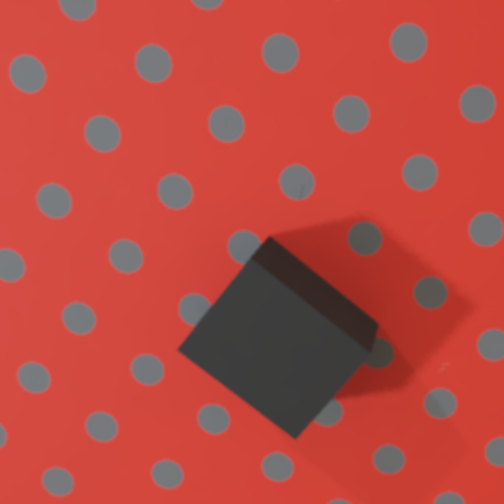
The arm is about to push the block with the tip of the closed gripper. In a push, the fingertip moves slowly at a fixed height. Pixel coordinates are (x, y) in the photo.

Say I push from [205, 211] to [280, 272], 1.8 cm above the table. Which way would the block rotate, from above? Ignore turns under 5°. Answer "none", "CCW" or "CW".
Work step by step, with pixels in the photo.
In the photo, it goes mostly right.
The center of mass is at [282, 336].
The push's line passes above the center of mass.
Pushing right, above the center of mass, turns it clockwise.
Answer: CW
